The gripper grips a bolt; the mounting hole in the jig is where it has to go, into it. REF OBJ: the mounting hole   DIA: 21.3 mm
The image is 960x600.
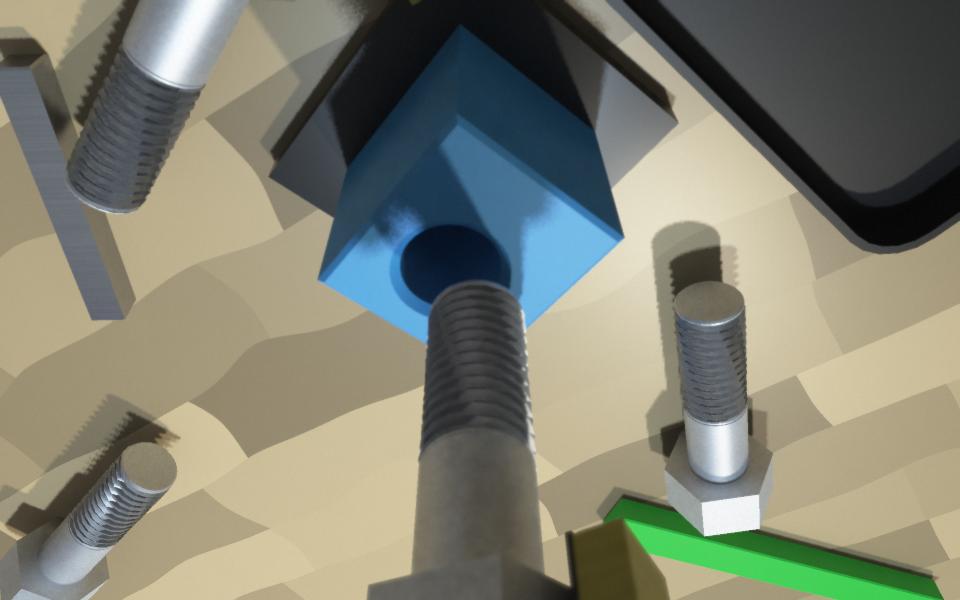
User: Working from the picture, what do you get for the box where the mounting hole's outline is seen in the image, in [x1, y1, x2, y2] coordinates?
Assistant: [399, 229, 501, 313]

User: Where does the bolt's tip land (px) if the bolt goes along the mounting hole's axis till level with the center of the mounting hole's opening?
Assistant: [476, 298]

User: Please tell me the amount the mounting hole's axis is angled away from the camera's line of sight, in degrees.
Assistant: 35

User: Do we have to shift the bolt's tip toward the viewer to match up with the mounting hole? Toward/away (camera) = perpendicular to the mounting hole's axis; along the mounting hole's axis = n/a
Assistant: Yes

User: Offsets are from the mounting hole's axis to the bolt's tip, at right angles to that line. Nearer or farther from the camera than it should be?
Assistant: farther

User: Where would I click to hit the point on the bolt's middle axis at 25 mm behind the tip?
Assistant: [477, 401]

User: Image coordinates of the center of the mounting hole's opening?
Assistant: [450, 273]

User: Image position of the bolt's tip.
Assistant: [476, 315]

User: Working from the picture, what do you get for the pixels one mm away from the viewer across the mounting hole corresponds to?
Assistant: 3.9

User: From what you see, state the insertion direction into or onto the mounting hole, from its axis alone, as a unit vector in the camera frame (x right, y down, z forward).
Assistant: [-0.01, -0.61, 0.80]

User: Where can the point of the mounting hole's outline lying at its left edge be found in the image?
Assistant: [399, 272]

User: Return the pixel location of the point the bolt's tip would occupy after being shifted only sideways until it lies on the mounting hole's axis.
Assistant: [449, 290]

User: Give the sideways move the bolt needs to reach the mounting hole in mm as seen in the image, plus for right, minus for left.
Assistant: -6 mm

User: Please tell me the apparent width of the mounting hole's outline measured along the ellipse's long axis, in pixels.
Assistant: 103

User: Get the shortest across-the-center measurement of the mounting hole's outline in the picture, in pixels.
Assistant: 83
